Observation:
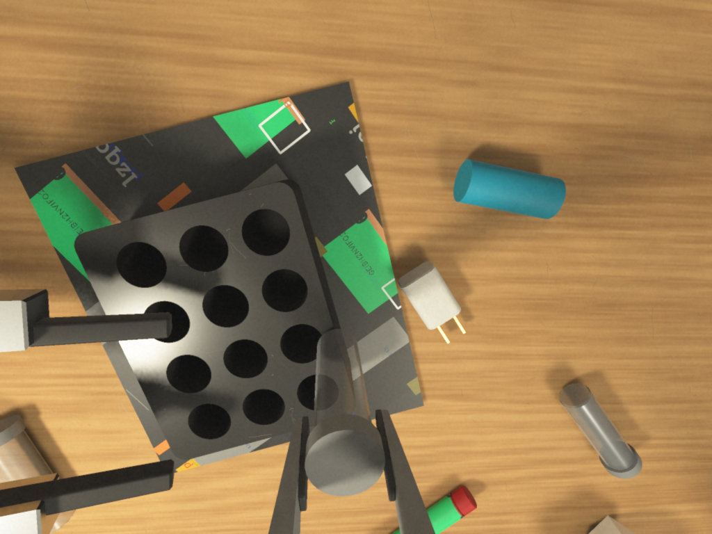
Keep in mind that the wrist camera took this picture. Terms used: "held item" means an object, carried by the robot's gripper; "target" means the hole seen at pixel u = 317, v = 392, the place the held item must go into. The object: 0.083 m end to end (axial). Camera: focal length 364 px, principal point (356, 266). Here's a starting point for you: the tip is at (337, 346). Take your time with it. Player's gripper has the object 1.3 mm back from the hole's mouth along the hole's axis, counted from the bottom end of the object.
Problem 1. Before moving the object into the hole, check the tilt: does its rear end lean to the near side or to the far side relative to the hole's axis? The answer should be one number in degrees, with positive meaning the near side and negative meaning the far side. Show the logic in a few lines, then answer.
Tip at (337, 346)
50 mm back along its center line: (341, 403)
If it were straight, that would be at (341, 403)
The difference has a component of 0.0 px to the near side
At about 2.07 px/mm, that's 0.0 / 2.07 = 0.0 mm
Its rear end leans asin(0.0 / 50) = 0° that way
=> 0

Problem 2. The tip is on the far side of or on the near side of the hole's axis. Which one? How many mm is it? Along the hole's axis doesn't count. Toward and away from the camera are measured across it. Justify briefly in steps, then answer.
Tip at (337, 346), hole at (317, 392)
Gap along the axis ≈ 1.3 mm
Pushed straight in, it lands at (337, 345)
Its miss has a component of 46.5 px to the near side
Scale that way ≈ 1.58 px/mm
Offset = 46.5 / 1.58 = 29.4 mm
=> Near side, 29.4 mm

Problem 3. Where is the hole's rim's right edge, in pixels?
(338, 391)

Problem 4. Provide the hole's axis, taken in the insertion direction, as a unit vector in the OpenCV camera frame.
[-0.08, -0.26, 0.96]

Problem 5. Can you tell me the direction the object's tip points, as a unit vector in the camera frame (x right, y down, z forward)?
[-0.08, -0.26, 0.96]

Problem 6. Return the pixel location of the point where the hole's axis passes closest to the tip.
(317, 394)
